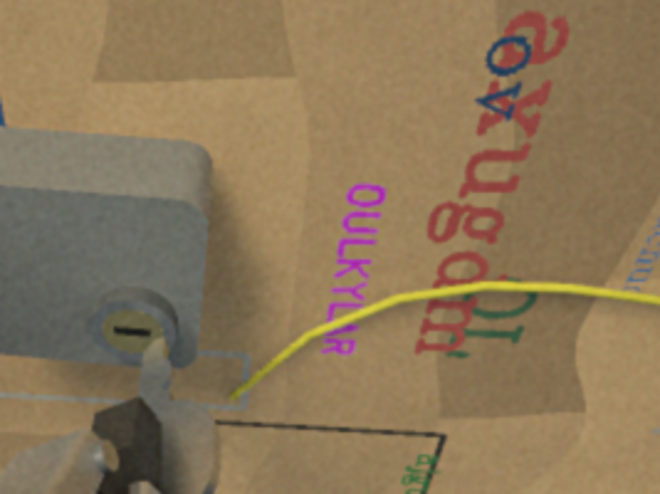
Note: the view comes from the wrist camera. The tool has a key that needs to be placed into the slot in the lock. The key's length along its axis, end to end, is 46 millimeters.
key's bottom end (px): [161, 340]
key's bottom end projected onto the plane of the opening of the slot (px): [163, 328]
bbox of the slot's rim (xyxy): [114, 326, 151, 337]
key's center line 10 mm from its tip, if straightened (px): [156, 375]

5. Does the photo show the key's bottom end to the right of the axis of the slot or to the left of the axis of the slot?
right

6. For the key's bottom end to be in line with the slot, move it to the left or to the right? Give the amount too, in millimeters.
6 mm left
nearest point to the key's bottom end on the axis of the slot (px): [130, 344]
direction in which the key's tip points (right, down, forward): [0.06, -0.65, 0.76]
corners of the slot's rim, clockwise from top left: [114, 326], [151, 329], [151, 337], [114, 334]

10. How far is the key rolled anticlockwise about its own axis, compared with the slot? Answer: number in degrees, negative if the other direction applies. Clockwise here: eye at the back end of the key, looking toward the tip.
+31

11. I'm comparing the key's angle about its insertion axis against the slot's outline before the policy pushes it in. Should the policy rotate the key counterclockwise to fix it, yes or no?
No.
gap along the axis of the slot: 4 mm

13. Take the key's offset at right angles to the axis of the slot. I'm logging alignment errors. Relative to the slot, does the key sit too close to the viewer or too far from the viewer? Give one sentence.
It sits too close to the viewer.

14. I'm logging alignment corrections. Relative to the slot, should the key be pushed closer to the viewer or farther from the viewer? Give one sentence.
It should be pushed farther from the viewer.
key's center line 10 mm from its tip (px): [158, 375]
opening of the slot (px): [132, 331]
